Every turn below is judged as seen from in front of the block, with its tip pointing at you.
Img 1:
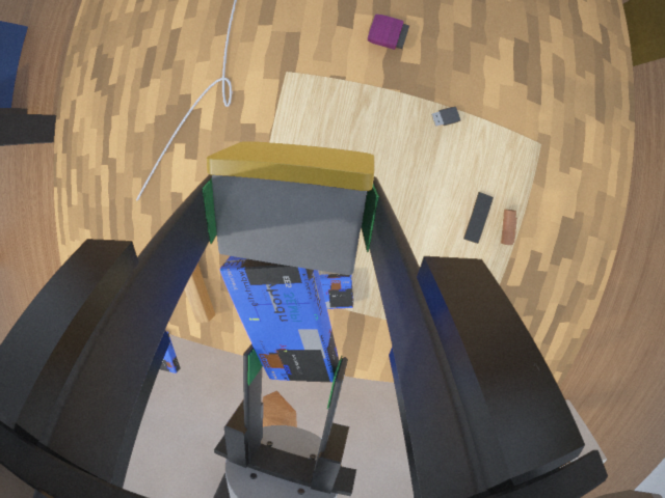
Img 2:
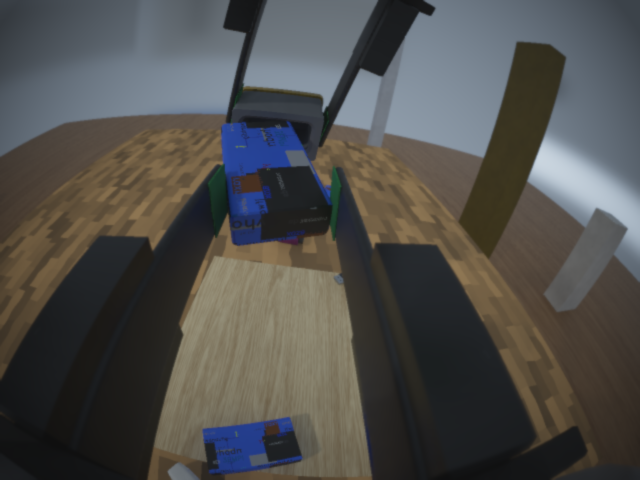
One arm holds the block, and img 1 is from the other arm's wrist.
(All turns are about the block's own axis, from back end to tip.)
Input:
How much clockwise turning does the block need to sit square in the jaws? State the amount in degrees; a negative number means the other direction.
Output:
5

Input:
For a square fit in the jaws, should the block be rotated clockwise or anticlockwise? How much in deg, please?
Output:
5 degrees clockwise

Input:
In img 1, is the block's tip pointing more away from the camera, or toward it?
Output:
toward

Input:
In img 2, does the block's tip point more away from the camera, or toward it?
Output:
away
